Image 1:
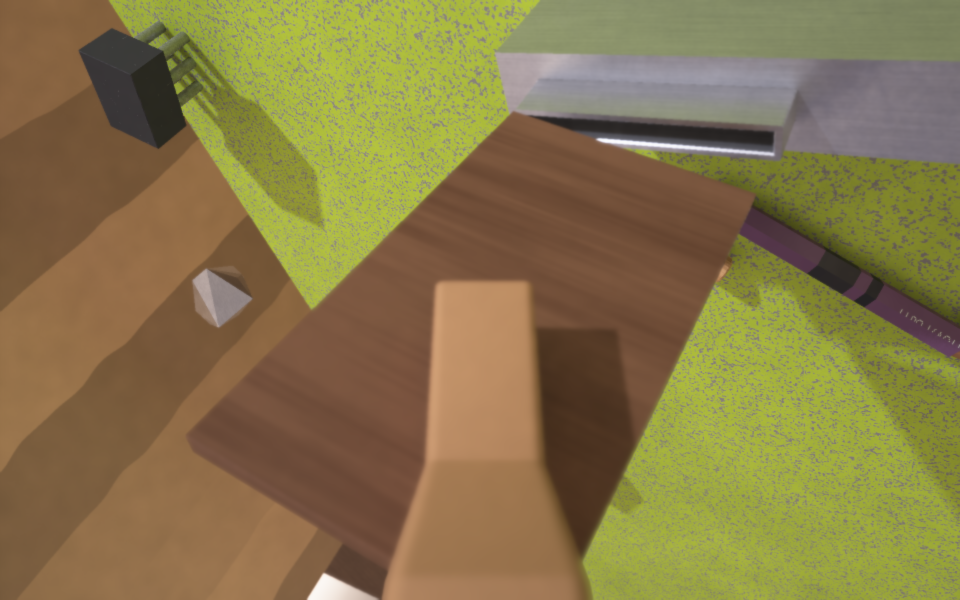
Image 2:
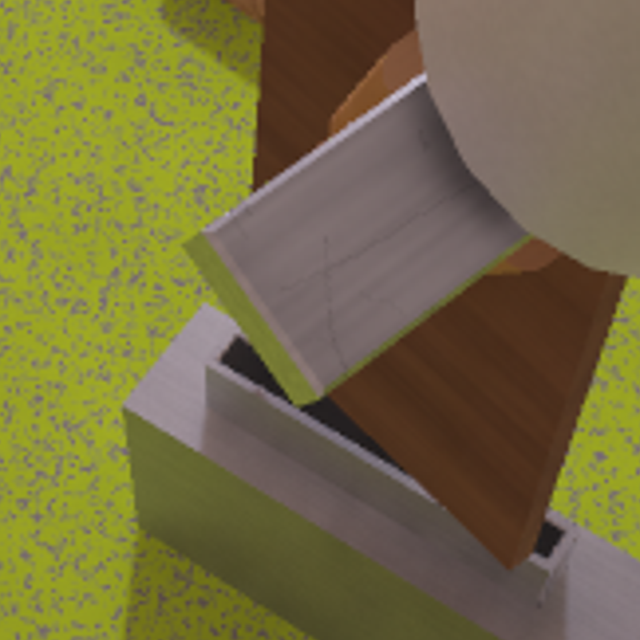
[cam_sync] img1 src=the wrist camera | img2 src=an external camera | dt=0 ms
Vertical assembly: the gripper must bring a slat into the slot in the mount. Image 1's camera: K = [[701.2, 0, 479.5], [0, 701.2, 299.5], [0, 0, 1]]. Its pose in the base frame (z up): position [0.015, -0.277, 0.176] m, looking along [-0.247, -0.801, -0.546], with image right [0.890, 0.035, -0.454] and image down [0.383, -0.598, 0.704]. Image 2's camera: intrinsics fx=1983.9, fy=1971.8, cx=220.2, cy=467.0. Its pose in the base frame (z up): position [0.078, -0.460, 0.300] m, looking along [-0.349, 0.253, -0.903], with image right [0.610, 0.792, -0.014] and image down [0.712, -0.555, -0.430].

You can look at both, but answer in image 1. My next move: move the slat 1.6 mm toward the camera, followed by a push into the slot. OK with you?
No. Tilt the slat's back end 4.0° right and 4.8° away from the camera, pivoting on its tip. Turn it 14.9° counterclockwise, as seen from its back end. Then make that move, and guide it straight in.
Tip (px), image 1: (626, 157)
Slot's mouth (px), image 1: (637, 133)
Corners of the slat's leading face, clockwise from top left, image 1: (513, 110), (756, 193), (750, 209), (512, 126)
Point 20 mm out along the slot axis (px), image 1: (603, 193)
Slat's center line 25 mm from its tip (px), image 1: (576, 226)
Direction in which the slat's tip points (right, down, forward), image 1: [0.49, -0.62, 0.61]
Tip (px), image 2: (382, 430)
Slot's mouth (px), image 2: (388, 443)
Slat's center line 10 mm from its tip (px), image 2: (390, 389)
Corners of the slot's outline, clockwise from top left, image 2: (237, 335), (565, 531), (547, 558), (218, 360)
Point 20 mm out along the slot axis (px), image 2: (397, 374)
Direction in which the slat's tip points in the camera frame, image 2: [-0.03, 0.52, 0.86]
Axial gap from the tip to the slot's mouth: 6.3 mm
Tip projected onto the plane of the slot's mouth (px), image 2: (379, 451)
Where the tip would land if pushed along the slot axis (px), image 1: (636, 139)
